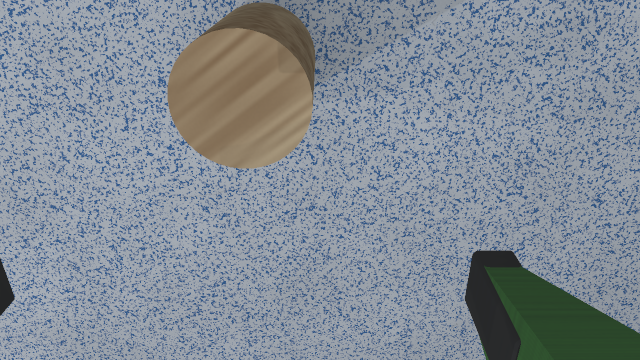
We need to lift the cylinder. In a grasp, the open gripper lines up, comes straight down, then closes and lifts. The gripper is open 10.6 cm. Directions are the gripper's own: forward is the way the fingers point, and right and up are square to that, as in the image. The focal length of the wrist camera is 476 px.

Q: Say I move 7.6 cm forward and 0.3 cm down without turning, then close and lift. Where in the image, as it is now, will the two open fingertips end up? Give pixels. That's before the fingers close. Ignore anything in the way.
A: [128, 155] and [410, 156]

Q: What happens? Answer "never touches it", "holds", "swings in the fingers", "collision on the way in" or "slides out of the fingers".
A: slides out of the fingers
